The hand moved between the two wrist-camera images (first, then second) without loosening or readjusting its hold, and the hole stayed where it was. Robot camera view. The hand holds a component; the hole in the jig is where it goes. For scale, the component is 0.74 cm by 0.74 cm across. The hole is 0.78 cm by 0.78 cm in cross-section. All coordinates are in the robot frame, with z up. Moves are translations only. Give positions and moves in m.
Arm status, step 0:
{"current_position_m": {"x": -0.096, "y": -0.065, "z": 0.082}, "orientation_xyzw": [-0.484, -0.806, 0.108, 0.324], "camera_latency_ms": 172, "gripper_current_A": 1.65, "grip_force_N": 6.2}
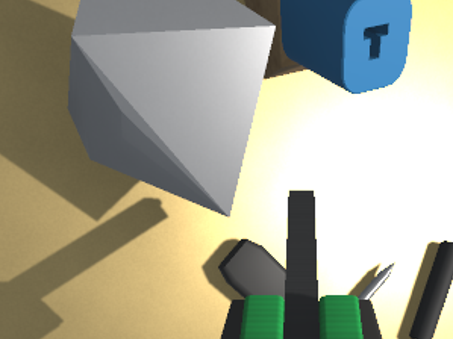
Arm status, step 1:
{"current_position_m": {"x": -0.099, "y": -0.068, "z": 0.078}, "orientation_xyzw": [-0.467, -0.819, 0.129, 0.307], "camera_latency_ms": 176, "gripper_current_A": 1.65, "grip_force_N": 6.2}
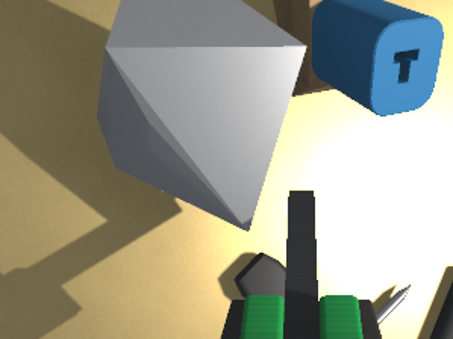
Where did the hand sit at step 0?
{"x": -0.096, "y": -0.065, "z": 0.082}
